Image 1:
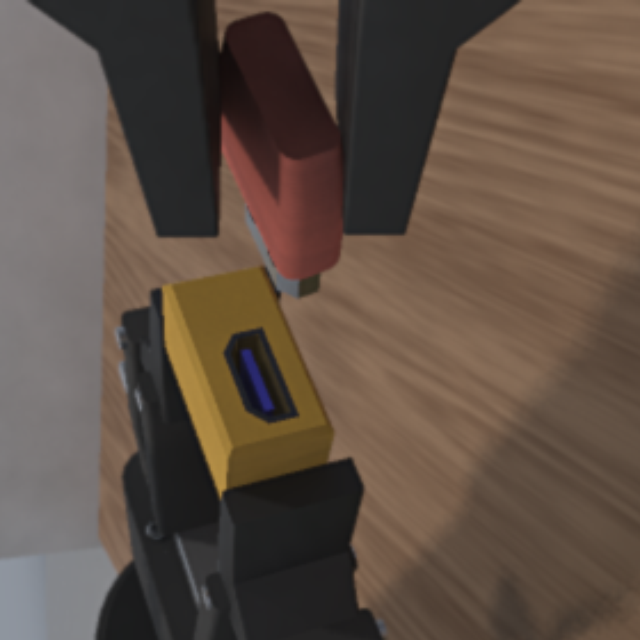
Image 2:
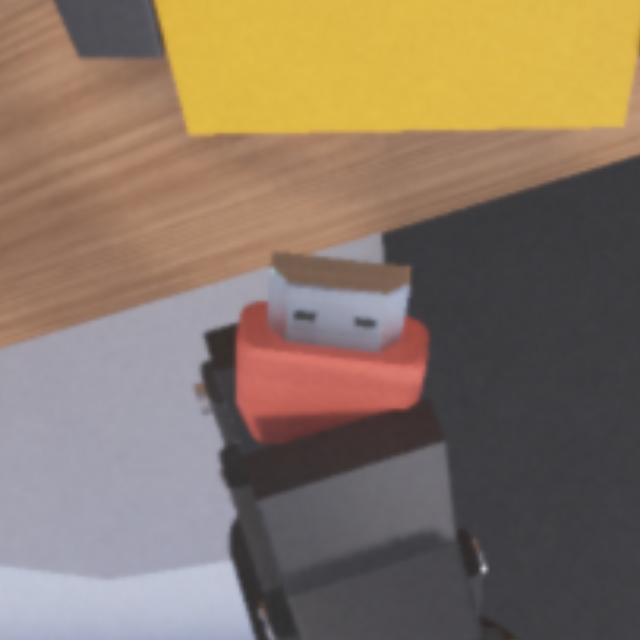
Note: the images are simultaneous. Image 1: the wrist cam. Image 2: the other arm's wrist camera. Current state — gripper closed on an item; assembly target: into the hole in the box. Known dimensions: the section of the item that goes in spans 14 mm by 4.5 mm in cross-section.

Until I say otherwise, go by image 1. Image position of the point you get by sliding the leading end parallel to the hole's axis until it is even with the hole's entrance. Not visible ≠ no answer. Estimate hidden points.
[262, 389]
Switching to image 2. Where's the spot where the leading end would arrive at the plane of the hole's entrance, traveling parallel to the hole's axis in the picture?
[315, 58]
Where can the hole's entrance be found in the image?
[347, 58]
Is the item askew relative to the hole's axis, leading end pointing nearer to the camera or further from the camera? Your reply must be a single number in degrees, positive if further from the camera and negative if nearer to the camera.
+6
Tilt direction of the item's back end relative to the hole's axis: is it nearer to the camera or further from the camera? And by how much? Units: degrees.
nearer, 6°
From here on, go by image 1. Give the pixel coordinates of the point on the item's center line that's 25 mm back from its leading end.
[281, 93]
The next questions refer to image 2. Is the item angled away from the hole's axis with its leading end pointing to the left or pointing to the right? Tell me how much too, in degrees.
right, 8°
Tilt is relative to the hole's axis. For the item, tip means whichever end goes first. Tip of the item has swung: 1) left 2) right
2
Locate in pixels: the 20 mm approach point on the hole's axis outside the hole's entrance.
[361, 218]
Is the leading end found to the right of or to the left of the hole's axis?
left
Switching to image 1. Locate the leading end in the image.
[278, 250]
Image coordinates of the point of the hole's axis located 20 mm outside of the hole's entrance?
[267, 283]
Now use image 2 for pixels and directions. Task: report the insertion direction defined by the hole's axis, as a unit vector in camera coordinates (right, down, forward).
[-0.02, -0.44, -0.90]
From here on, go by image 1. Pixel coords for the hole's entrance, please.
[257, 376]
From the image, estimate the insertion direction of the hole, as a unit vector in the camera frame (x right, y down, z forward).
[-0.11, 0.43, 0.90]
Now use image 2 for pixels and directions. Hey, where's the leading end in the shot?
[340, 273]
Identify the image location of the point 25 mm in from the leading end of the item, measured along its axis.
[324, 422]
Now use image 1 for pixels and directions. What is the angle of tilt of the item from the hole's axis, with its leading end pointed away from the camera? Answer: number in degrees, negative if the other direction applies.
+10
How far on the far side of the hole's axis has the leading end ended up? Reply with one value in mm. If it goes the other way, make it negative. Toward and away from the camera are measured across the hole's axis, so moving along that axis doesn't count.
-2.3
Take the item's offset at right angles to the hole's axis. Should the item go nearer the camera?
No
